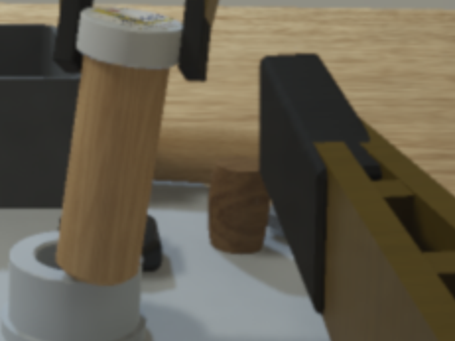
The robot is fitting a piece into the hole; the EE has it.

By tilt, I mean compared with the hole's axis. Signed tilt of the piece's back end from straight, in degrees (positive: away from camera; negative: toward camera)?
-2°
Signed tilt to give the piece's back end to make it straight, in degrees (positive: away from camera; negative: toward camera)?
+2°
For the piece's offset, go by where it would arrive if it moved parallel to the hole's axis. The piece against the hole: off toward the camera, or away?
toward the camera
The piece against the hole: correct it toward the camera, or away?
away
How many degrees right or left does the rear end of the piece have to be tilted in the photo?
6° left.
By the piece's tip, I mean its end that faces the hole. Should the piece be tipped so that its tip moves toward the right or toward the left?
Its tip should move toward the right.
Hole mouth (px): (76, 254)
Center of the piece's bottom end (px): (96, 269)
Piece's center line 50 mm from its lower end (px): (121, 96)
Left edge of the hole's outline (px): (35, 252)
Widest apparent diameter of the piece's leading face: 69 px
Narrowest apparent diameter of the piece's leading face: 29 px
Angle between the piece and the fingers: 28°
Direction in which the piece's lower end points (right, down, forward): [-0.13, 0.97, 0.19]
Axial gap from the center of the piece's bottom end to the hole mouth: 1.1 mm
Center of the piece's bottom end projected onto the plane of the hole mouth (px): (96, 273)
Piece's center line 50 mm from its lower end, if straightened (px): (103, 93)
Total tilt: 6°
